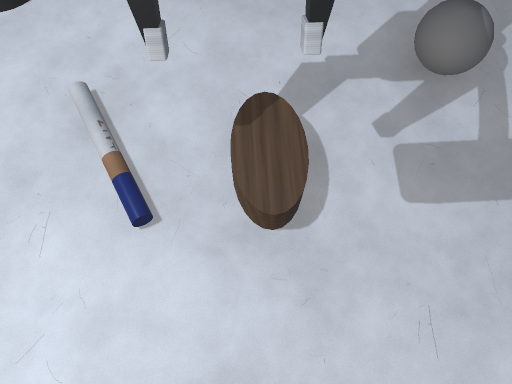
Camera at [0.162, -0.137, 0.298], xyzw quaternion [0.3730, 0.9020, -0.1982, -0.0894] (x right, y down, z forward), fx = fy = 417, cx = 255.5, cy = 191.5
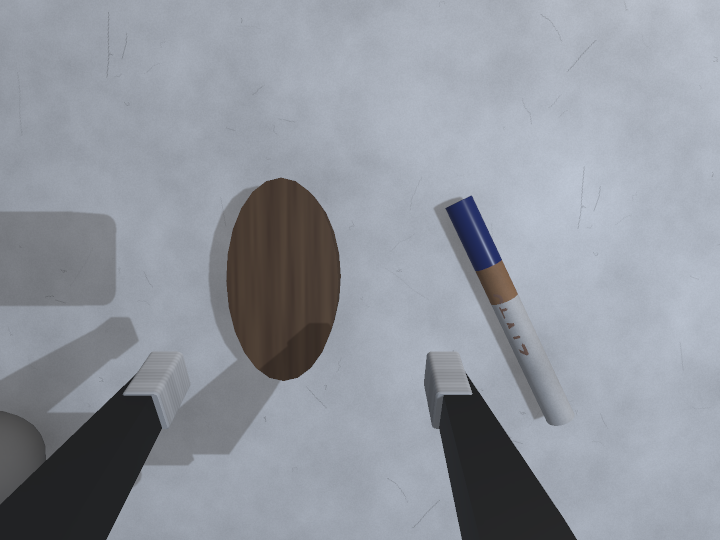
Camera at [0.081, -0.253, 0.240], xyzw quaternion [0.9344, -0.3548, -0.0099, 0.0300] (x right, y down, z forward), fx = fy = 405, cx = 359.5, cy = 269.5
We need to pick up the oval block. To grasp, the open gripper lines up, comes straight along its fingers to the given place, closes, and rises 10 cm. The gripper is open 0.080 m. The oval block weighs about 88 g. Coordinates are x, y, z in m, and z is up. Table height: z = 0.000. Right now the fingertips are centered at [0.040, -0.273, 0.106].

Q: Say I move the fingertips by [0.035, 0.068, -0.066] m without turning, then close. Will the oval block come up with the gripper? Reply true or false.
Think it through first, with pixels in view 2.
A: Open fingertips: [201, 177] and [365, 177]
Their height above the table: 0.039 m
Way in: clear.
Between the pads: nothing. They close 0.007 m short of it.
Answer: false
